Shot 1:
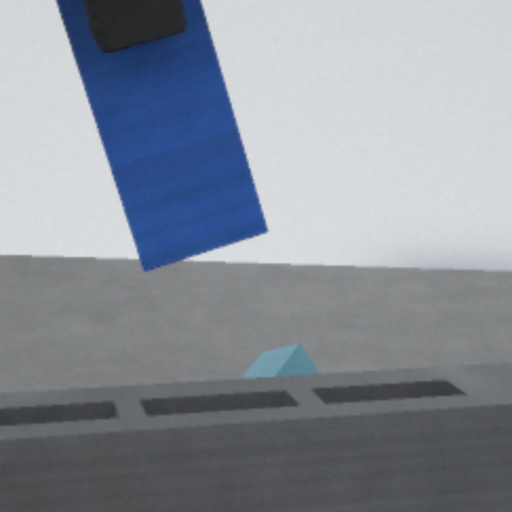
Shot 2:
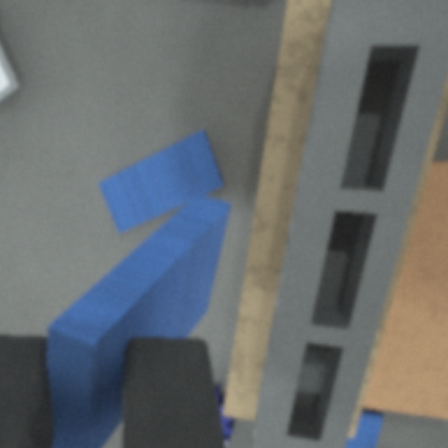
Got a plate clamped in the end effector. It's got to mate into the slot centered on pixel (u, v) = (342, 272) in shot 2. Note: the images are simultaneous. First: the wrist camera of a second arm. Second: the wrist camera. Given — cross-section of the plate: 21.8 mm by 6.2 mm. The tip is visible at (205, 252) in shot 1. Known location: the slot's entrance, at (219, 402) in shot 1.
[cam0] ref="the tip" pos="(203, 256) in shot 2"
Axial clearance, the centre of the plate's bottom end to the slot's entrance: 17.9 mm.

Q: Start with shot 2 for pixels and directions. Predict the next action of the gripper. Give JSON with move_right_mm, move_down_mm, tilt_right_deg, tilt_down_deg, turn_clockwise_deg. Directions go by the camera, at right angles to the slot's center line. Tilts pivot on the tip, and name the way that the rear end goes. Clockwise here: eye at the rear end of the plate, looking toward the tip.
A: {"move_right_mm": 26.1, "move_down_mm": 4.9, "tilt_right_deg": 13, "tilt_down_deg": -15, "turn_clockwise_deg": -8}
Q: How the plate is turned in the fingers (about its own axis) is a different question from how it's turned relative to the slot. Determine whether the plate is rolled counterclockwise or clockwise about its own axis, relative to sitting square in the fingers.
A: Clockwise
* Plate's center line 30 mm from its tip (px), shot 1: (149, 72)
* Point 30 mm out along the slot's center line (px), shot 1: (221, 199)
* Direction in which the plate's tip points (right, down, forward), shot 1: [0.30, 0.93, 0.23]
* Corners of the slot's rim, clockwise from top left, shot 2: (335, 210), (377, 213), (348, 329), (310, 324)
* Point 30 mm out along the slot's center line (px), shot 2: (358, 310)
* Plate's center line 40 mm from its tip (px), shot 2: (93, 377)
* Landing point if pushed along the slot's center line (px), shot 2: (215, 241)
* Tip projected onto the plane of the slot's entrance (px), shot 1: (205, 354)
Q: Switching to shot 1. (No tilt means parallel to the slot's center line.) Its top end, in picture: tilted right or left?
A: left
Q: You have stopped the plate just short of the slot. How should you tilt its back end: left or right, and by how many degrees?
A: Right, 18°
